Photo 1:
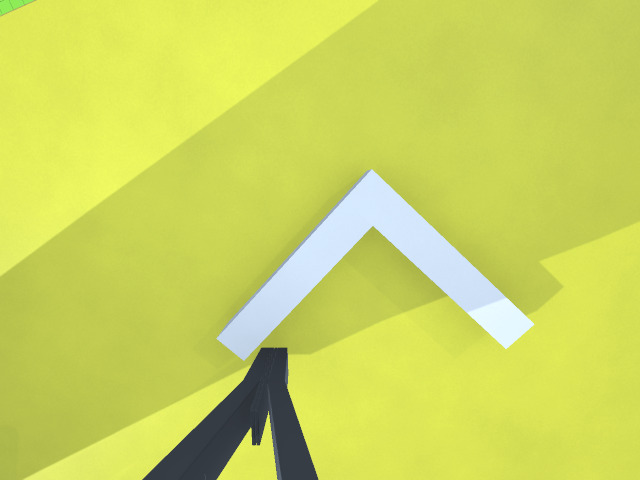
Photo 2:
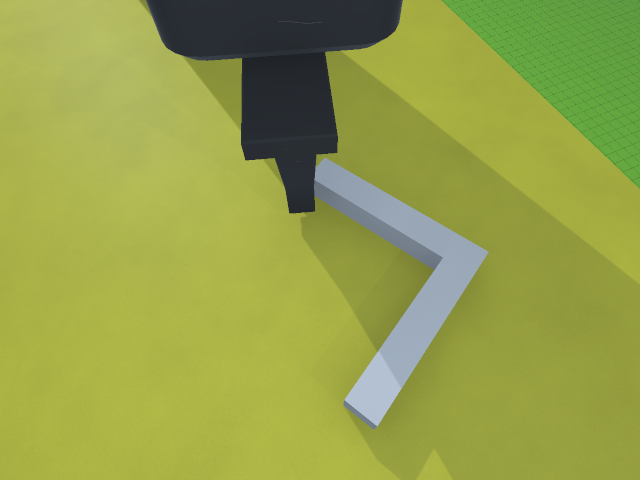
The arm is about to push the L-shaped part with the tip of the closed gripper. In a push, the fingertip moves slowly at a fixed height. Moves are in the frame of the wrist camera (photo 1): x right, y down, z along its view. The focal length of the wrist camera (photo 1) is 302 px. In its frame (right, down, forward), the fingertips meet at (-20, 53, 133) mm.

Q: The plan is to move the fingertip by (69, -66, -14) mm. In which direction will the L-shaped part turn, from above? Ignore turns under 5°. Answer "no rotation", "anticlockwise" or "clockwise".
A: no rotation
